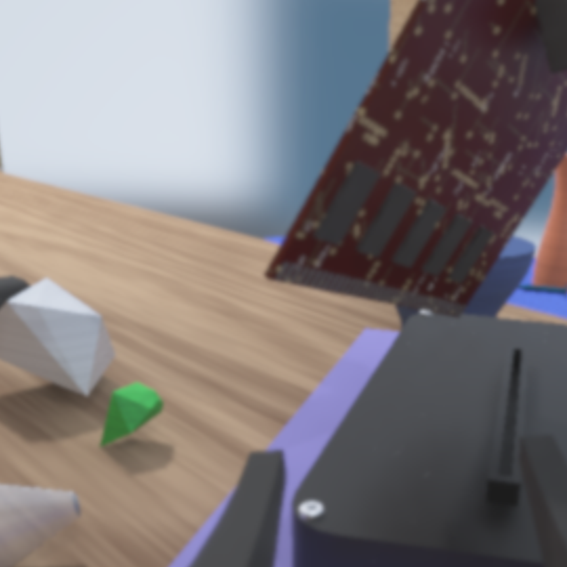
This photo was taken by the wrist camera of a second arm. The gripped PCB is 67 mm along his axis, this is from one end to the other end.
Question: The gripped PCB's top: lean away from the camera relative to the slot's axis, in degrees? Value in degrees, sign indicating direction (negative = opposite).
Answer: 5
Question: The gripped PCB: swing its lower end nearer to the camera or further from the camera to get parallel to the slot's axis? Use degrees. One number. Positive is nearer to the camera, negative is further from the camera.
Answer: -5
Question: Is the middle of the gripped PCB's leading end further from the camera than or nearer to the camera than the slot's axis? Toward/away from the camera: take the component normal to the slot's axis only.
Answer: nearer
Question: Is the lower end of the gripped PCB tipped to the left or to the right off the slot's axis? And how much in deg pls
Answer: 29° left
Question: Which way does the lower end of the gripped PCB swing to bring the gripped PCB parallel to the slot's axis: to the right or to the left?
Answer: right
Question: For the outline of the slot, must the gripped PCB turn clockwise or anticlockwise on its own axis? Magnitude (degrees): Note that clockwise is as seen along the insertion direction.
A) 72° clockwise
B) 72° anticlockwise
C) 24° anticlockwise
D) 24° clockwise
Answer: C
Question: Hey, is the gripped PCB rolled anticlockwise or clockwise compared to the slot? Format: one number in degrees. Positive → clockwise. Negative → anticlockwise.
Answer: 24
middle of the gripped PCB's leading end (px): [383, 301]
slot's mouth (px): [512, 399]
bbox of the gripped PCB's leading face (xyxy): [269, 277, 456, 317]
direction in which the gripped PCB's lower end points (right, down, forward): [-0.53, 0.81, 0.24]
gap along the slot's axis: 26 mm
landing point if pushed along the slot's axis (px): [379, 409]
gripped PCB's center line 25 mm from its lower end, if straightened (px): [387, 186]
